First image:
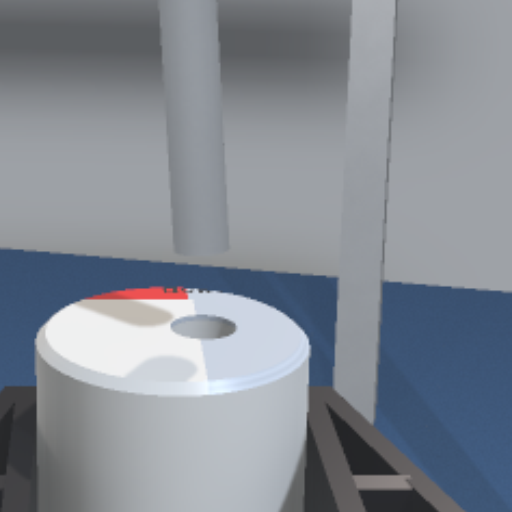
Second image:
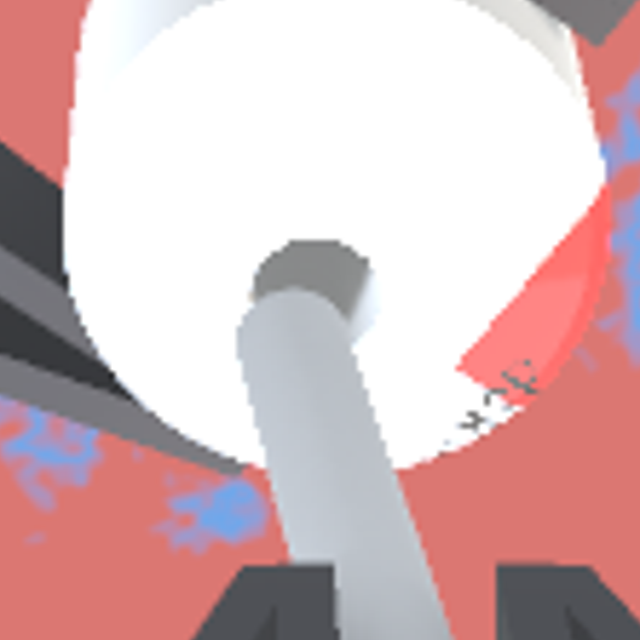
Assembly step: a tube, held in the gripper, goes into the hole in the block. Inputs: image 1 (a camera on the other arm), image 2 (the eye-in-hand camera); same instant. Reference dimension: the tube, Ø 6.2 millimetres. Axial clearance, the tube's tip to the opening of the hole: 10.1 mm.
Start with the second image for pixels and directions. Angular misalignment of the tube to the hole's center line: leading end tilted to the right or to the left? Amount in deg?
Left, 6.3°
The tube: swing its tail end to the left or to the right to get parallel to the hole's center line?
Left
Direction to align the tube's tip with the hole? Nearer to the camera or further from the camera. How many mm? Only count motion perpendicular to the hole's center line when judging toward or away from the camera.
Further, 2.0 mm
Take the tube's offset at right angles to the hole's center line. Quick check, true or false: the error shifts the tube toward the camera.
True
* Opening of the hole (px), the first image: (203, 326)
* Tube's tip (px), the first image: (201, 249)
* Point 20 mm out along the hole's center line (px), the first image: (206, 157)
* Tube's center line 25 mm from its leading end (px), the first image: (188, 24)
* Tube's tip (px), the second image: (291, 341)
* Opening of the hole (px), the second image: (315, 297)
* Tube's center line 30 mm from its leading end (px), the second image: (370, 601)
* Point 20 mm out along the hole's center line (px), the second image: (323, 452)
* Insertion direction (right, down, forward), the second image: [-0.01, -0.35, 0.94]
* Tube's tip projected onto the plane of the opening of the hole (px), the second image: (288, 267)
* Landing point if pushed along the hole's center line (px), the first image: (200, 334)
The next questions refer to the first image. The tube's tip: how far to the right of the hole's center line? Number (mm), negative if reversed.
-0.4
